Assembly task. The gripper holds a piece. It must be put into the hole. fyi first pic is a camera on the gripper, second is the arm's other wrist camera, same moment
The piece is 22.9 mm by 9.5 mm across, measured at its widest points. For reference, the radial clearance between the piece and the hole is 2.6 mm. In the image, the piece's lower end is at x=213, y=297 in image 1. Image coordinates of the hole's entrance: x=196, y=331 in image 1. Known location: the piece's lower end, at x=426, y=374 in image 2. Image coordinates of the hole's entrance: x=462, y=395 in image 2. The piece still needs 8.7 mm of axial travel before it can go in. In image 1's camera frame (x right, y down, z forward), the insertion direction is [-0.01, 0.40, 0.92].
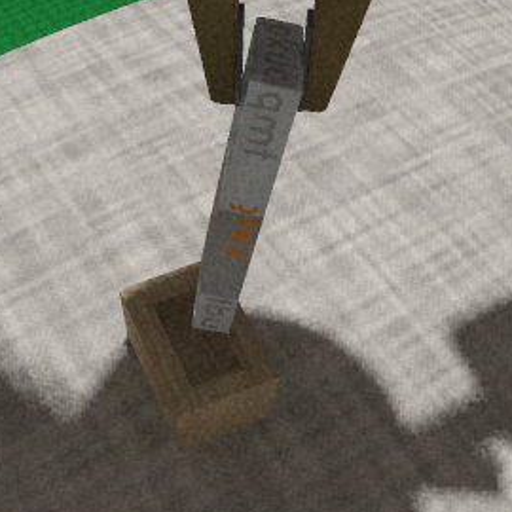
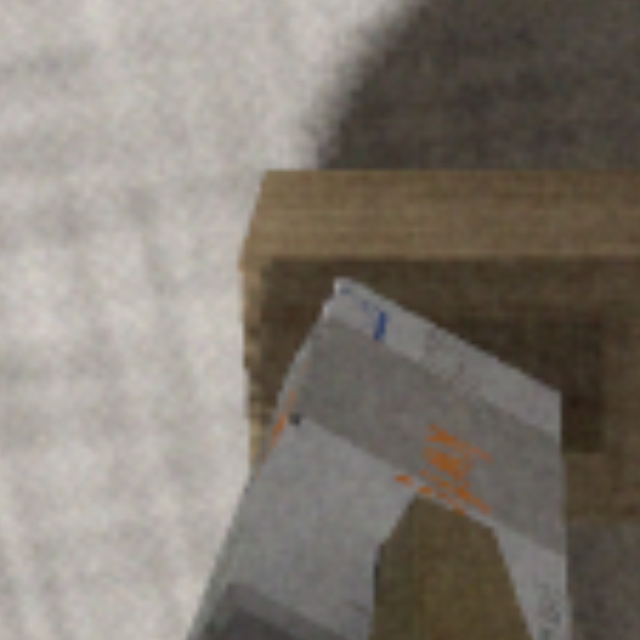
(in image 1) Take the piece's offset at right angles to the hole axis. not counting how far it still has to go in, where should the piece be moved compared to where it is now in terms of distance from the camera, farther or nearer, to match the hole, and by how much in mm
nearer, 5.3 mm
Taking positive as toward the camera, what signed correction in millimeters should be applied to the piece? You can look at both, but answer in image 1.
+5.3 mm
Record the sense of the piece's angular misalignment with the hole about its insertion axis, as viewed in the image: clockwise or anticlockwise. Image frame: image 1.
clockwise
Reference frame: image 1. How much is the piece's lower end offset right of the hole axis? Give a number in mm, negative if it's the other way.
4.7
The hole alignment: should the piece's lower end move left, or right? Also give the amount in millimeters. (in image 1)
left, 4.7 mm
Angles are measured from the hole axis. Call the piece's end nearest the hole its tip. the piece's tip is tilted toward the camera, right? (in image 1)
yes
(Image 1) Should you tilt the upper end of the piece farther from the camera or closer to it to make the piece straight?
closer
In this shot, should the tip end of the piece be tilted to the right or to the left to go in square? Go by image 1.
It should be tilted to the right.
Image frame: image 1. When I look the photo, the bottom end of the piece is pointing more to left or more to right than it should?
left
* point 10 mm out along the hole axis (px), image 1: x=195, y=311
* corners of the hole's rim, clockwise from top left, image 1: x=151, y=300, x=200, y=283, x=242, y=364, x=191, y=384
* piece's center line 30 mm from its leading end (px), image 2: x=409, y=478
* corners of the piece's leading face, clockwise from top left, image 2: x=347, y=286, x=545, y=394, x=505, y=461, x=308, y=355
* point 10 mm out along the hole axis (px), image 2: x=460, y=442
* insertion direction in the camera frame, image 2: [0.01, -0.39, 0.92]
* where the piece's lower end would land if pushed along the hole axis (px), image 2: x=430, y=336
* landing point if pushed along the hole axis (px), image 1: x=213, y=314
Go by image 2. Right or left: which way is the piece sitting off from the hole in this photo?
left
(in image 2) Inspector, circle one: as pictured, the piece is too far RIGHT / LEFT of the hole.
Left
